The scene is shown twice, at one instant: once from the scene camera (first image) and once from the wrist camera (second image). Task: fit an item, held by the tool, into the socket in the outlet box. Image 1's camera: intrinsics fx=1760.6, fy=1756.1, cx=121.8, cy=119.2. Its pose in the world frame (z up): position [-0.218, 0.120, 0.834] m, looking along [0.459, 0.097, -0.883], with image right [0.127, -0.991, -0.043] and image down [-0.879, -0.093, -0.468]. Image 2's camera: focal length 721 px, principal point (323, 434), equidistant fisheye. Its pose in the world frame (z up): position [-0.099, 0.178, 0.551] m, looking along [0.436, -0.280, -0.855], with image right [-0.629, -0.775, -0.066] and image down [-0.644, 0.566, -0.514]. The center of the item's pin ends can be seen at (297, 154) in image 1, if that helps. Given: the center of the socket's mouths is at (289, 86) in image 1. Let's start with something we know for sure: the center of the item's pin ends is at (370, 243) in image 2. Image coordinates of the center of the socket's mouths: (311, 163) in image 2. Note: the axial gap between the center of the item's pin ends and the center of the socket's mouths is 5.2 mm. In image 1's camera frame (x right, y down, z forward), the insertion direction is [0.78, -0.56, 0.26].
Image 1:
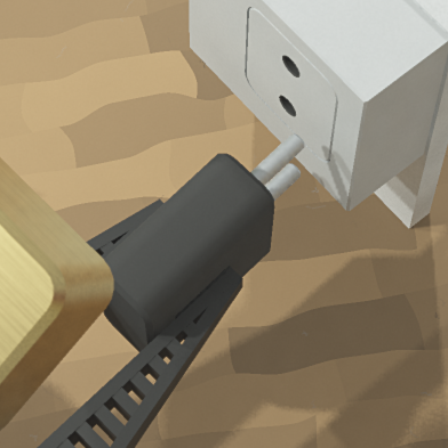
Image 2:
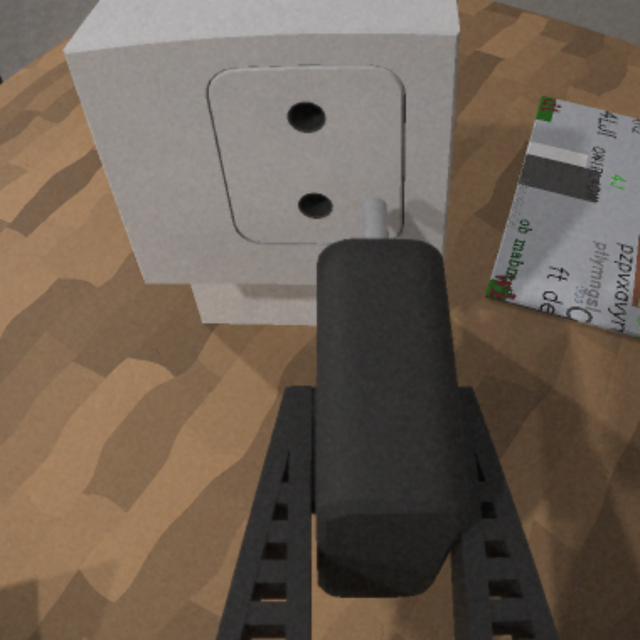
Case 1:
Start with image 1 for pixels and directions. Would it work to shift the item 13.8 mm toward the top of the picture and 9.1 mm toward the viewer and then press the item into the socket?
No. Swing the item's back end 6 deg toward the top of the picture, pivoting on its tip. Turn it 4 deg anticlockwise, as seen from its back end. Then make that move, and guide it straight in.
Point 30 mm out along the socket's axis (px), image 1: (189, 160)
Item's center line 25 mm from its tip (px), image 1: (222, 225)
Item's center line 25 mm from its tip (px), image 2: (376, 363)
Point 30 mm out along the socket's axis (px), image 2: (289, 295)
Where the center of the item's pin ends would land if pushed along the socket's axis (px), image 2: (371, 223)
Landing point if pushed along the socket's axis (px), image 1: (314, 141)
